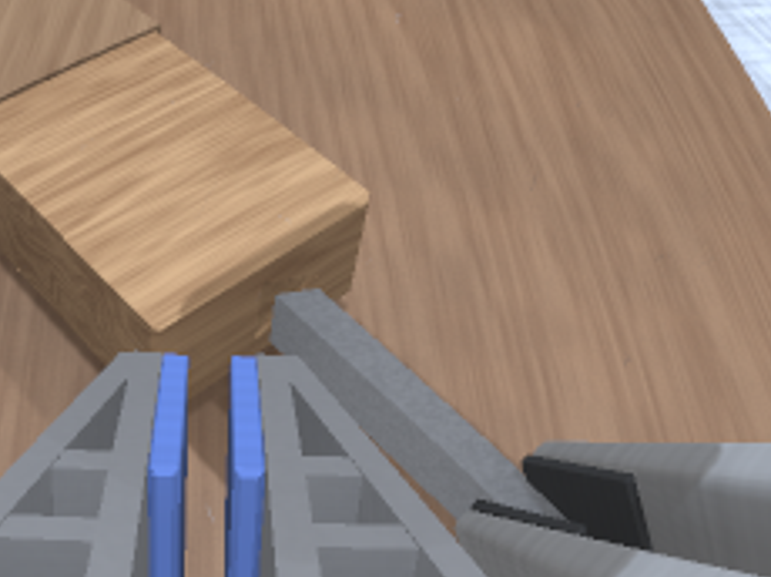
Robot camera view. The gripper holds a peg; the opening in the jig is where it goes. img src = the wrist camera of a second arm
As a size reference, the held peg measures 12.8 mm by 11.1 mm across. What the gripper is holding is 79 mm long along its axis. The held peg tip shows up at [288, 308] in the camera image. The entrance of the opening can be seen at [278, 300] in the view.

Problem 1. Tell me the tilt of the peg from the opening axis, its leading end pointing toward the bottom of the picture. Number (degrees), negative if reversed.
0
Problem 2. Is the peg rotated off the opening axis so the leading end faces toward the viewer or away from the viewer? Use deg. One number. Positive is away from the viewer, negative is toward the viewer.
0
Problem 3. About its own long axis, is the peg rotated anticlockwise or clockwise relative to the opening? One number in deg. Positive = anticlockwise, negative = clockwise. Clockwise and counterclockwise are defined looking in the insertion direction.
0
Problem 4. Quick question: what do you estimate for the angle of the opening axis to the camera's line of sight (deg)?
64 degrees
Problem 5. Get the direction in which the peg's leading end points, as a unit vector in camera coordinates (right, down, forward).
[-0.64, -0.64, 0.43]
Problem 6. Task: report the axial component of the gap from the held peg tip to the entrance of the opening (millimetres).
2 mm
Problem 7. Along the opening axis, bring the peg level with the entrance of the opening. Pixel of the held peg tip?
[278, 299]
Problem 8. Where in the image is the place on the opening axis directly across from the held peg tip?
[287, 308]
